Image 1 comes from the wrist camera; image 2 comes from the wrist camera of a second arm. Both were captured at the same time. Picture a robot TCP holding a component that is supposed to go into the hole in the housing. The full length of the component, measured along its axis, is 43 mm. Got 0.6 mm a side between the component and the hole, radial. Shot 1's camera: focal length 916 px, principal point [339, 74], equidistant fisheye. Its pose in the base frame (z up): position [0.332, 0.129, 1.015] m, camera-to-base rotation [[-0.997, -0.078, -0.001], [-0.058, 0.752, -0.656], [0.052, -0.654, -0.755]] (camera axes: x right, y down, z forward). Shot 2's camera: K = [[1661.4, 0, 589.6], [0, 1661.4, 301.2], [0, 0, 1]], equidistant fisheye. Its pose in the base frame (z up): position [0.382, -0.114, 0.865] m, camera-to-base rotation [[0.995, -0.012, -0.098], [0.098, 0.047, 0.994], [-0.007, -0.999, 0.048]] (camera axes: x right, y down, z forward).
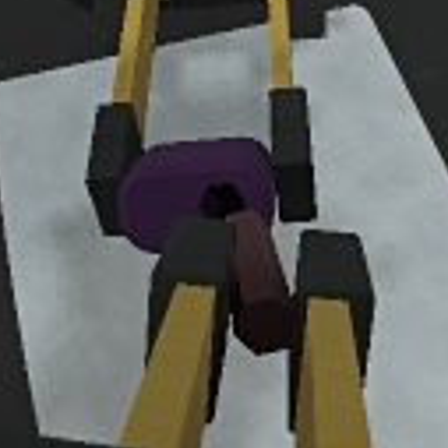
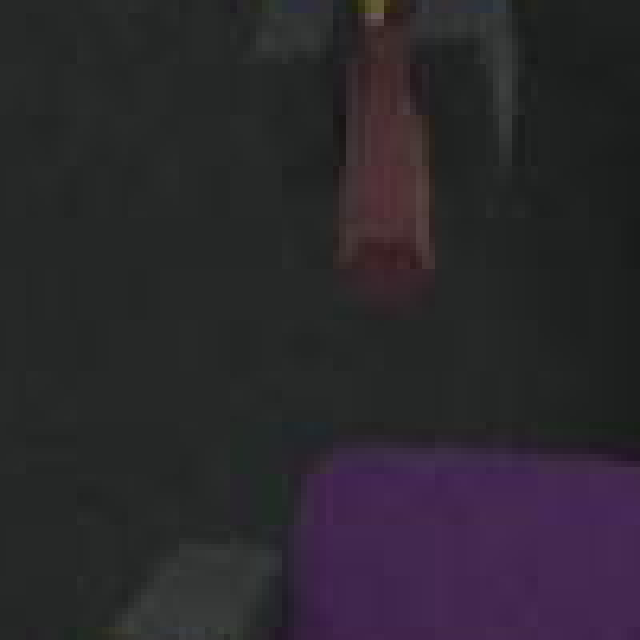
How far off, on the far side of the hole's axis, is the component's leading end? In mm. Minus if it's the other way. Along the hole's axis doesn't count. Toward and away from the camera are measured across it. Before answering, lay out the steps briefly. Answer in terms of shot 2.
Shot 2: leading end at [387, 270], hole at [425, 507]
Shot 1: leading end at [244, 232], hole at [222, 205]
Let g be the gap along the axis, d the offset away from shot 2's camera, and s the offset to the right in shot 2
s ≈ -6.5 mm
In shot 2 it looks 22.7 mm out along the axis: 0.74 g - 0.68 d - 0.02 s = 22.7
In shot 1 it looks 3.5 mm out along the axis: 0.26 g + 0.86 d + 0.44 s = 3.5
Solving: g = 29.2 mm, d = -1.4 mm
So: -1.4

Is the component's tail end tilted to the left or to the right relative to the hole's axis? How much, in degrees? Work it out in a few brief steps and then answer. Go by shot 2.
Leading end at [387, 270]
30 mm back along its center line: [385, 108]
If it were straight, that would be at [415, 104]
The difference has a component of 30.0 px to the left
At about 8.81 px/mm, that's 30.0 / 8.81 = 3.4 mm
Its tail end leans asin(3.4 / 30) = 7° that way, so its leading end points to the right
So: 7° left
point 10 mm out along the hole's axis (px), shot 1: [218, 218]
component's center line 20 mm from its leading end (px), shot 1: [253, 270]
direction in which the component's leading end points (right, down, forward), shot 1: [-0.17, -0.13, 0.98]
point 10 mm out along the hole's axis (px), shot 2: [434, 426]
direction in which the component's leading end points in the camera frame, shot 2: [0.11, 0.63, -0.77]
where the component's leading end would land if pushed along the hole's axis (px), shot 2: [352, 484]
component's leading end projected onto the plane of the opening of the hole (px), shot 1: [251, 193]
